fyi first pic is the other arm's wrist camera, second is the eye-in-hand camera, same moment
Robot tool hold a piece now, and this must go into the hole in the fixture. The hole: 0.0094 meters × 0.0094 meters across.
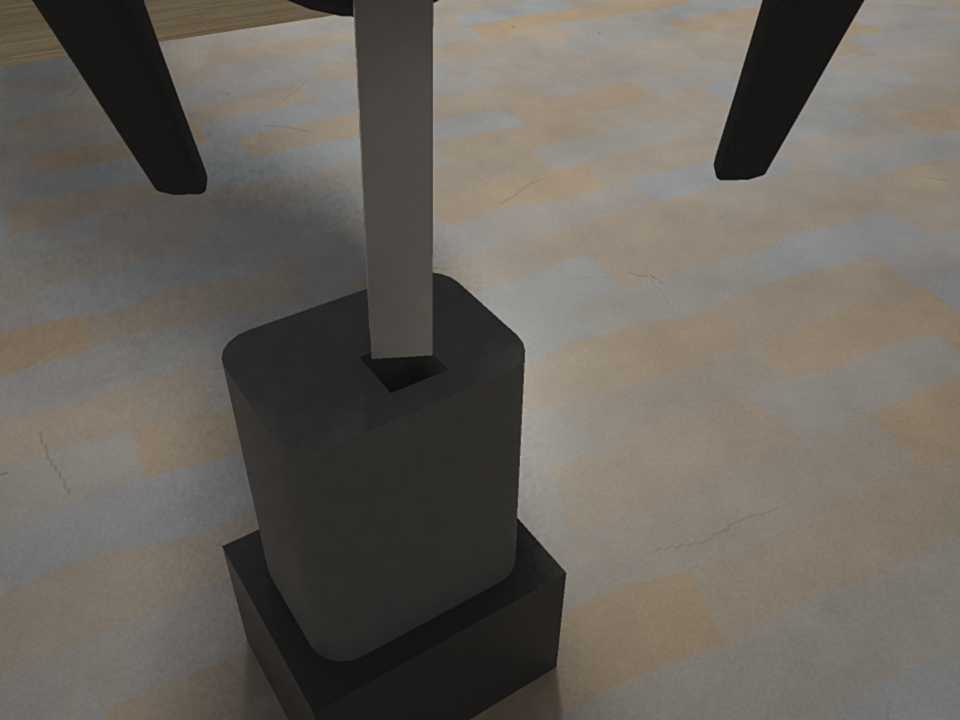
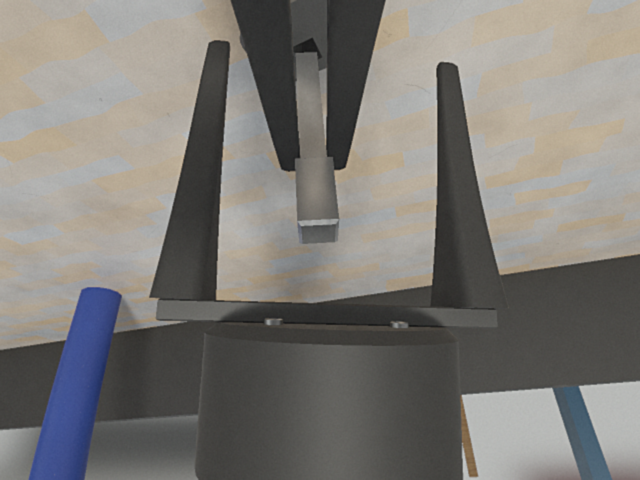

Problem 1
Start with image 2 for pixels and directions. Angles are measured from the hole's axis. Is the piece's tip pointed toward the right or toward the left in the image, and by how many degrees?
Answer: Toward the left, 2°

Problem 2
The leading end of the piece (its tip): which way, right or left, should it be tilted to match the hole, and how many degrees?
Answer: Right, 2°

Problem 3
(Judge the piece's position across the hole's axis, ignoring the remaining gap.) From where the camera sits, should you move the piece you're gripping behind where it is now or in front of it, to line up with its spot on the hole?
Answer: In front

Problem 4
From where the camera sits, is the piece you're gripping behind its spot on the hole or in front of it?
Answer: Behind

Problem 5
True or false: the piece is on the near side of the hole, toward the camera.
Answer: False

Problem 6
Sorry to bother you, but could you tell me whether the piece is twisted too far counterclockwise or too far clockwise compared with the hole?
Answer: Clockwise

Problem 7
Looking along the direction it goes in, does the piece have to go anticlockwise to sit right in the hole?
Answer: Yes
